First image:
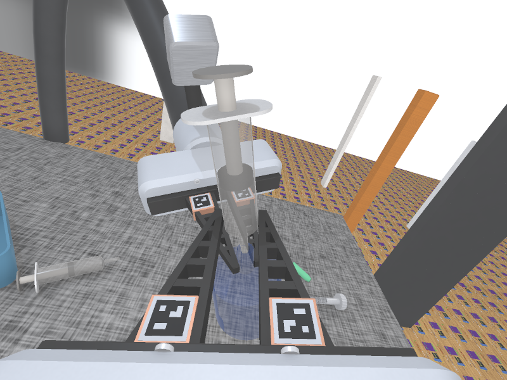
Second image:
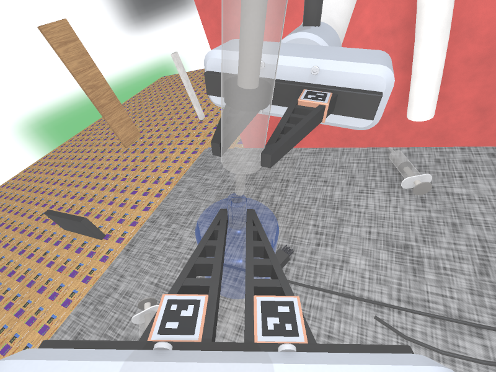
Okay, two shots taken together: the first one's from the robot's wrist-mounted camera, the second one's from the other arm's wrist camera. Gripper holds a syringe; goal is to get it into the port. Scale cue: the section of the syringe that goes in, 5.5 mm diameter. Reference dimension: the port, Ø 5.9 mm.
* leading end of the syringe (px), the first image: (244, 250)
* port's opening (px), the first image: (245, 248)
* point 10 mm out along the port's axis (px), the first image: (245, 236)
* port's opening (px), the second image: (236, 199)
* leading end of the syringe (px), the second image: (239, 192)
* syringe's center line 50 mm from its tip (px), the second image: (246, 101)
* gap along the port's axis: 2 mm
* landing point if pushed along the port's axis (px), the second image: (239, 195)
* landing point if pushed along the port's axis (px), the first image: (244, 252)

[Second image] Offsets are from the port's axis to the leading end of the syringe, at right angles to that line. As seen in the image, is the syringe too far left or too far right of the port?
Too far right

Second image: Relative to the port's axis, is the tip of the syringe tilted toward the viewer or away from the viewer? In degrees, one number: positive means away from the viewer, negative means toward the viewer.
1

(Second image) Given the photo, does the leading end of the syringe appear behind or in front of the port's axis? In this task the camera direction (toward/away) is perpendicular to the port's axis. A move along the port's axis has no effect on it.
behind

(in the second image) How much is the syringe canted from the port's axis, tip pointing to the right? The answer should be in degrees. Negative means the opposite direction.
-3
